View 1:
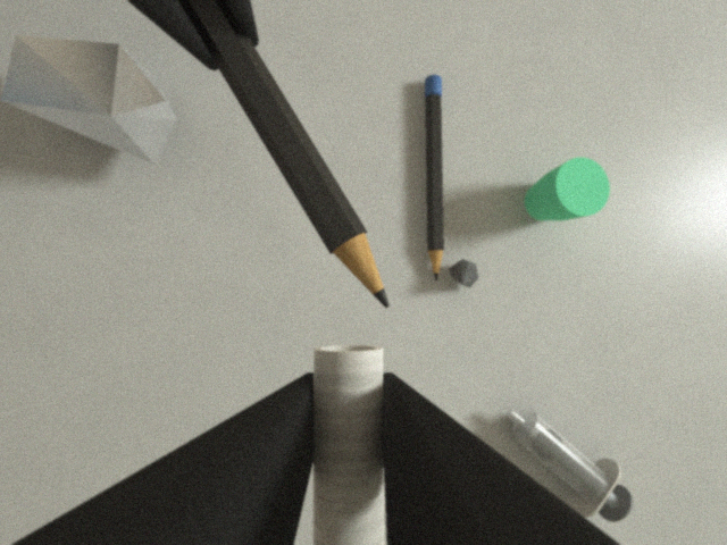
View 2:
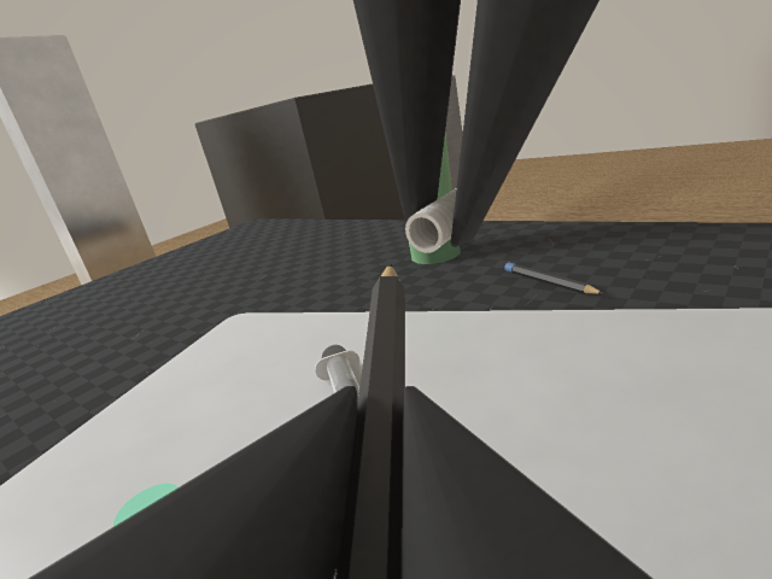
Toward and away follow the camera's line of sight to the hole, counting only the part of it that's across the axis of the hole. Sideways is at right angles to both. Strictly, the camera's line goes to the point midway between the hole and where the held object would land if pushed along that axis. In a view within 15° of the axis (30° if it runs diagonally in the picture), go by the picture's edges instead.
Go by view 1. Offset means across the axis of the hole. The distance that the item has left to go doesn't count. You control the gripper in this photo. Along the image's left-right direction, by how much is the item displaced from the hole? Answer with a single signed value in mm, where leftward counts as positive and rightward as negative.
-8.3 mm

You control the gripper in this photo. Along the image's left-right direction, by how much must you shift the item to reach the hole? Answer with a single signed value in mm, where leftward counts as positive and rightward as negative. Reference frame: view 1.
+8.3 mm

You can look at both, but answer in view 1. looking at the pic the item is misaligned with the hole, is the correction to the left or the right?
to the left

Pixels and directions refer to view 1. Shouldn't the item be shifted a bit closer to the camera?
Yes

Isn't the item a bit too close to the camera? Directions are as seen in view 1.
No

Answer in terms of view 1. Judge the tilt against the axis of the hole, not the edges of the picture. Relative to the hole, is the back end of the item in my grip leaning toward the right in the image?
No

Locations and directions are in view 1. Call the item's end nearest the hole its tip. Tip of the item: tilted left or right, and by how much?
Right by 30.9°

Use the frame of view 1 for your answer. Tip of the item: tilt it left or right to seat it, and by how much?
Left by 30.9°
